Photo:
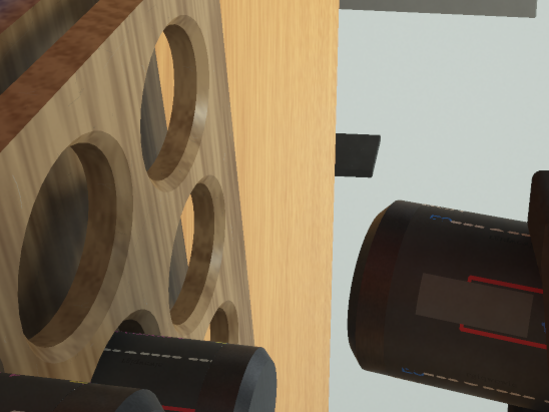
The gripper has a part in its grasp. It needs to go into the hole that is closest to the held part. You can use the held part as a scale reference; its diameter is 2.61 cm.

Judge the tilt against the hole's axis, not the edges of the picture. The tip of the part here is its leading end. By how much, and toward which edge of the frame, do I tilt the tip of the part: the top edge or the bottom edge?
5° toward the bottom edge

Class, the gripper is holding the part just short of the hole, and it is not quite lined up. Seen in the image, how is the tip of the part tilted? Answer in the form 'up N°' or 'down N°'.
up 5°

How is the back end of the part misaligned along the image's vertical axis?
Tilted down

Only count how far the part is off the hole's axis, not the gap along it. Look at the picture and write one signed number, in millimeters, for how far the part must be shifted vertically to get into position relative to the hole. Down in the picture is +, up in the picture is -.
-1.1 mm

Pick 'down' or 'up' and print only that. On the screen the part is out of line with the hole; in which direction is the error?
down

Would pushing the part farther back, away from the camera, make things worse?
Yes

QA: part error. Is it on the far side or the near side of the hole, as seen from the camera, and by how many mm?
Far side, 5.4 mm

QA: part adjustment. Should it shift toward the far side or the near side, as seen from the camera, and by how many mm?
Near side, 5.4 mm

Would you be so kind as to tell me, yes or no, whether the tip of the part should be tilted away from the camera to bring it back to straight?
No

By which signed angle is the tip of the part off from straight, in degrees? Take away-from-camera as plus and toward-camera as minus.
+9°

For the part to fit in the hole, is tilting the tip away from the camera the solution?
No
